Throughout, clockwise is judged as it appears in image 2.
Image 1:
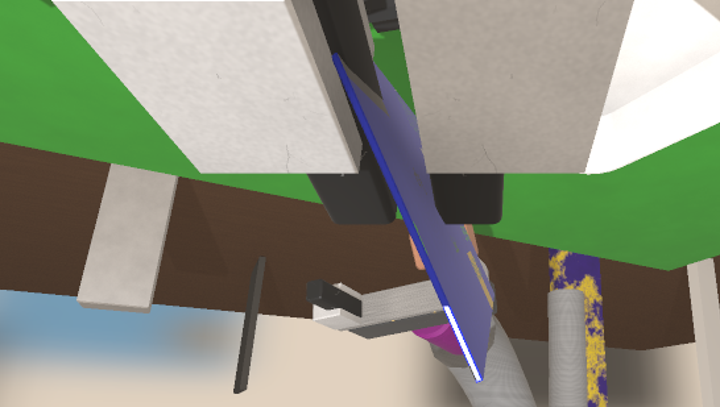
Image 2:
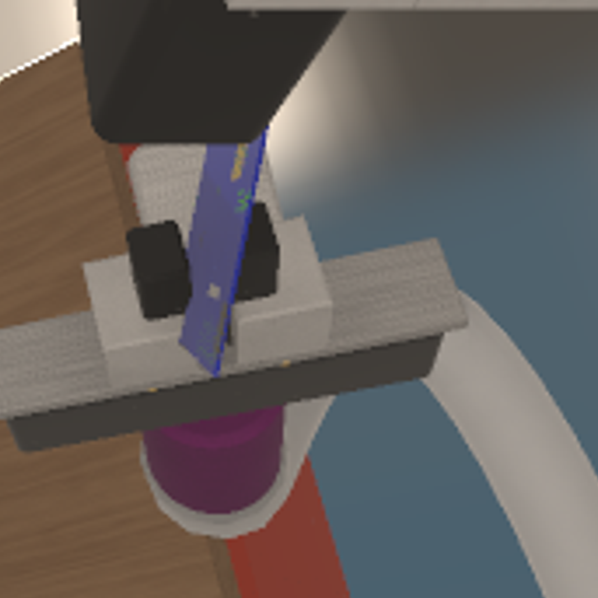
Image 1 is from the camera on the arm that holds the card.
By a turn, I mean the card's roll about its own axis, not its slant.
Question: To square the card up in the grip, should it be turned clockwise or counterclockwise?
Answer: counterclockwise
